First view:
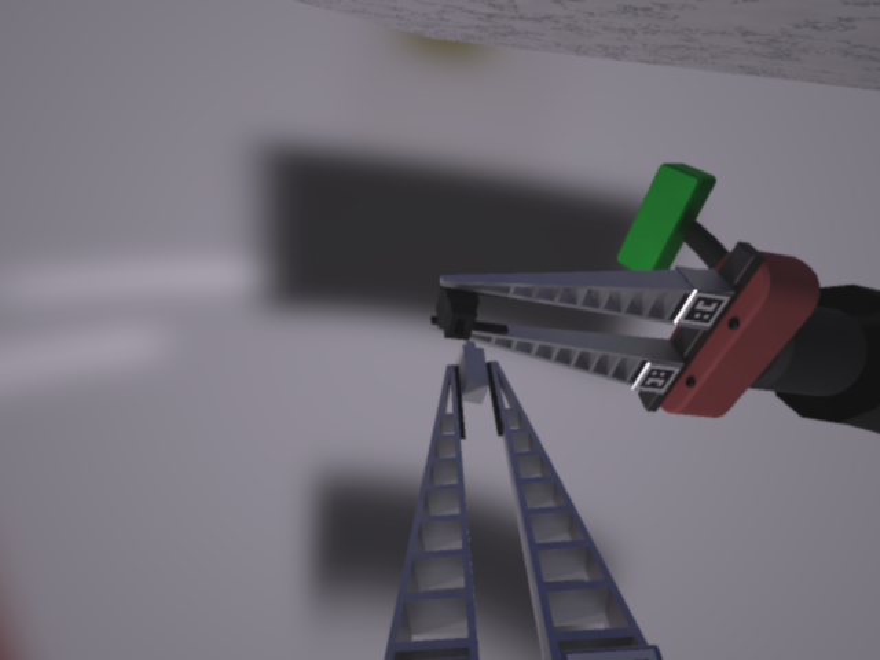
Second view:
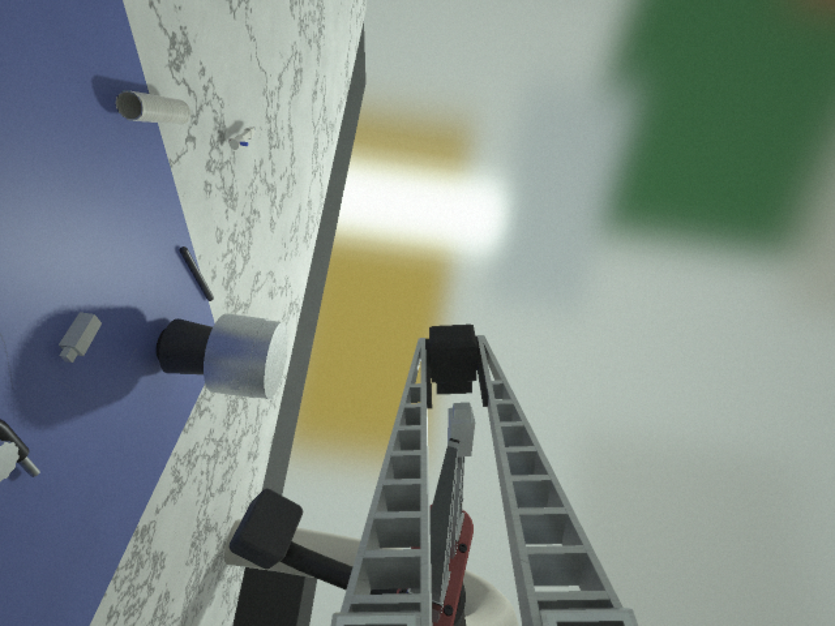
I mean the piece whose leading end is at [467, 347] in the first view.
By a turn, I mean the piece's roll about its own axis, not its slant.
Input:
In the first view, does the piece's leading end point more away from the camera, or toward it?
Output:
away

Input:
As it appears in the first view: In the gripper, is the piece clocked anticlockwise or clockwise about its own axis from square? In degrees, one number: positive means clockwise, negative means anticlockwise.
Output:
21.2

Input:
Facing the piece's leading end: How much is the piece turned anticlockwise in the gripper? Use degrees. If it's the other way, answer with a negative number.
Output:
21.2

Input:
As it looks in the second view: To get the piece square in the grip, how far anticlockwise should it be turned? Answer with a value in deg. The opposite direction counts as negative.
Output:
-21.2
